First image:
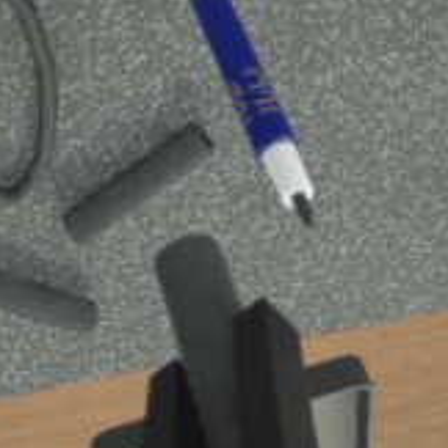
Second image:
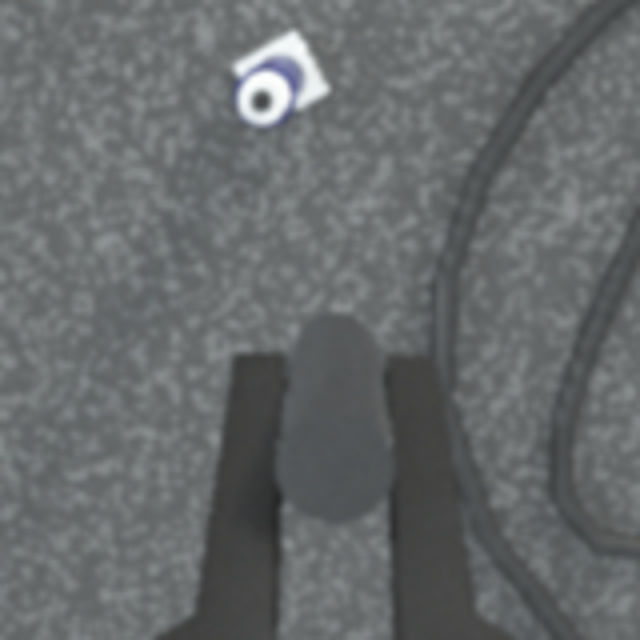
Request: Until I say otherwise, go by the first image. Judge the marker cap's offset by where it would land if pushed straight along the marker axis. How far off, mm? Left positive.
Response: 24 mm
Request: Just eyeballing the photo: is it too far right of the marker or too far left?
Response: It's too far left.
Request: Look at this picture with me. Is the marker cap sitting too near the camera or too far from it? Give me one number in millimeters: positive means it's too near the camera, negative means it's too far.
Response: +26 mm
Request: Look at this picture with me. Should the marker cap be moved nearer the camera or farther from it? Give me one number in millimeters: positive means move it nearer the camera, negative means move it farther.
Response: -26 mm
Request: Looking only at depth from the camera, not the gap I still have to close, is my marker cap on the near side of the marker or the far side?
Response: It's on the near side.
